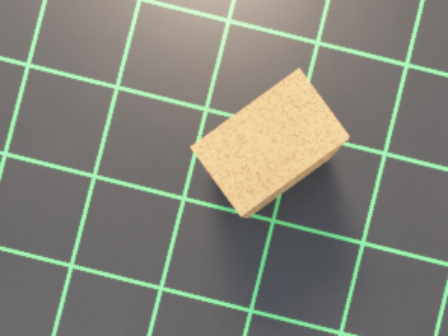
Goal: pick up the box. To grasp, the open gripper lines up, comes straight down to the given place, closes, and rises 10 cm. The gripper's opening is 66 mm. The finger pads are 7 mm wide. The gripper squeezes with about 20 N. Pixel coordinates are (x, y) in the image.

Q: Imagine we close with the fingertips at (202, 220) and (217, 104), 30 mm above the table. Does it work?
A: No
